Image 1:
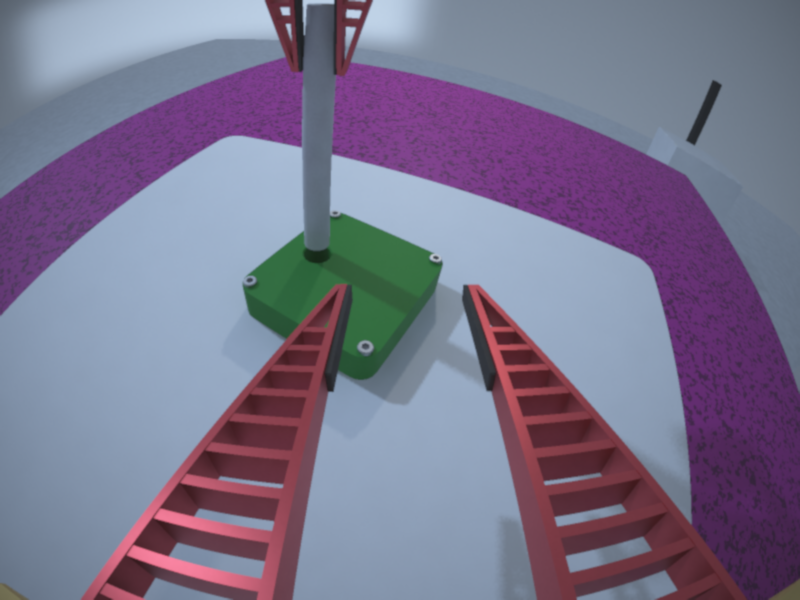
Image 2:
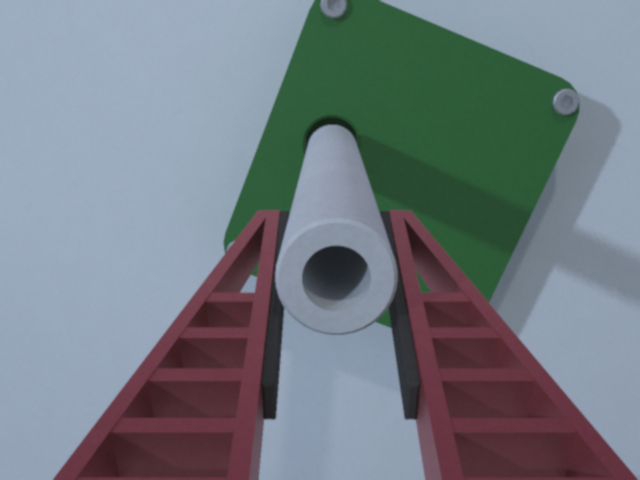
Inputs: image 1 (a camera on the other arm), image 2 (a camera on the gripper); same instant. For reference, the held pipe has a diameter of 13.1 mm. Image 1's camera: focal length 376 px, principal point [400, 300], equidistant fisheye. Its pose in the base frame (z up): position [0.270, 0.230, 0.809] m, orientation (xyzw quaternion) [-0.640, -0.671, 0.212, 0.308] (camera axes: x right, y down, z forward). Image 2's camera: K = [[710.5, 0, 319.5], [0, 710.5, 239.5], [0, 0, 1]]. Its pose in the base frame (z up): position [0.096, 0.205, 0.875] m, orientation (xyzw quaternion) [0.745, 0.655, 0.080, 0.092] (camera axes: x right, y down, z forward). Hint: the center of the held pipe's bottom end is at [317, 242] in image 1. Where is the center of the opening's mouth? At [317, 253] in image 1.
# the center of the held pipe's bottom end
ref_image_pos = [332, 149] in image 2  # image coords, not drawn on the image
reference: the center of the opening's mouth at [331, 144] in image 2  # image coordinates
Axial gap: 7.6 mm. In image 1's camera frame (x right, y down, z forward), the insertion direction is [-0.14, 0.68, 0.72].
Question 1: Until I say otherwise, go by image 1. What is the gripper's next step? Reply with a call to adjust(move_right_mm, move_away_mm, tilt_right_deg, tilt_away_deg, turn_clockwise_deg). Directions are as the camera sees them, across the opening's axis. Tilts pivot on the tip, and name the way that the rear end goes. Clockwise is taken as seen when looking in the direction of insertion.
adjust(0.2, 0.4, 1, 0, 0)
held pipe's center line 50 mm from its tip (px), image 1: [317, 154]
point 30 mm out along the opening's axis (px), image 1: [317, 205]
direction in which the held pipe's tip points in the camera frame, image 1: [-0.13, 0.68, 0.72]
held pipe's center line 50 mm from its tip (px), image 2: [333, 180]
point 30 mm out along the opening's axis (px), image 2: [333, 159]
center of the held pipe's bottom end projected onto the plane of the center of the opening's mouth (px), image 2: [331, 146]
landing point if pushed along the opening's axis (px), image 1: [317, 253]

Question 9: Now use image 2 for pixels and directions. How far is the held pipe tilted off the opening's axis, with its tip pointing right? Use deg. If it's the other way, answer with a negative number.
1

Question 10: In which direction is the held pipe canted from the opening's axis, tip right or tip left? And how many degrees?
right, 1 degree
